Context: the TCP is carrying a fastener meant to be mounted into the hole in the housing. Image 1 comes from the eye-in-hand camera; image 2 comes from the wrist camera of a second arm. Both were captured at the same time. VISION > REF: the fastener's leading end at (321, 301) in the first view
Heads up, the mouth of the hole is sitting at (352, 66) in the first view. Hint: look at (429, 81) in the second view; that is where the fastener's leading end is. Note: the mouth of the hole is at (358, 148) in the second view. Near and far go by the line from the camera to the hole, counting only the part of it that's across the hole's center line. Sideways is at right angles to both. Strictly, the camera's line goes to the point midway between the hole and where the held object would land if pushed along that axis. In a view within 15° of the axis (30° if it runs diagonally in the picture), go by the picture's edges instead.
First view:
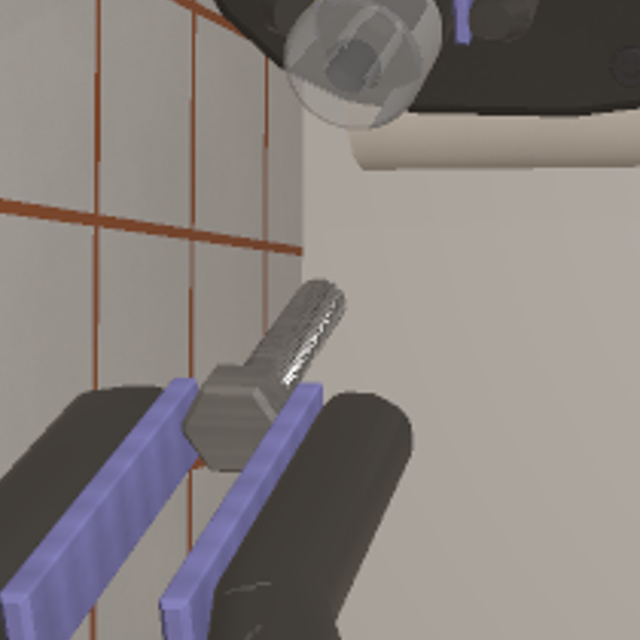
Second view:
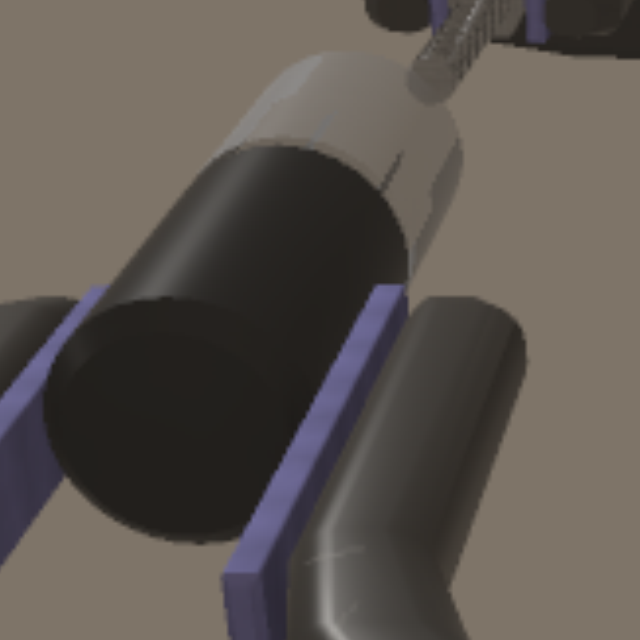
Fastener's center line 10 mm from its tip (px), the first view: (272, 372)
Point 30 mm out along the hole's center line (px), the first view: (251, 209)
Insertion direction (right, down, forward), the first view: [-0.02, -0.38, 0.92]
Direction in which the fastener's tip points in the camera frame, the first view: [0.03, -0.36, 0.93]
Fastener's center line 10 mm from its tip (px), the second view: (470, 24)
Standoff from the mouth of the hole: 27.2 mm
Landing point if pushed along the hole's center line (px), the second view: (311, 279)
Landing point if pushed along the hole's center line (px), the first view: (397, 155)
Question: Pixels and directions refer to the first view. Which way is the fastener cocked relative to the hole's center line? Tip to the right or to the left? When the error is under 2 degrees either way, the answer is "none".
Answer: Right
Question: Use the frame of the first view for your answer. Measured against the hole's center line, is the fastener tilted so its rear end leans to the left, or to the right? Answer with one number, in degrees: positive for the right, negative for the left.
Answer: -3
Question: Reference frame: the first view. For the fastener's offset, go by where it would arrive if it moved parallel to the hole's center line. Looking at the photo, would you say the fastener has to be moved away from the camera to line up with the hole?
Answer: No
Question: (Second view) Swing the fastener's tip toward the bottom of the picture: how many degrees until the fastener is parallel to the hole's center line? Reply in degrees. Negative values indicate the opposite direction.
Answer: -1
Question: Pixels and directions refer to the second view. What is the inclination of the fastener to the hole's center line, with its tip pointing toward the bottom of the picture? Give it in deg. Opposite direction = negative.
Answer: 1
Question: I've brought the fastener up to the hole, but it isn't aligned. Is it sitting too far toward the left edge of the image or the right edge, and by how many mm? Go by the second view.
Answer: The left edge, 2.8 mm
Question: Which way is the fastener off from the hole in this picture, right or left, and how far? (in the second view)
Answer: Left, 2.8 mm
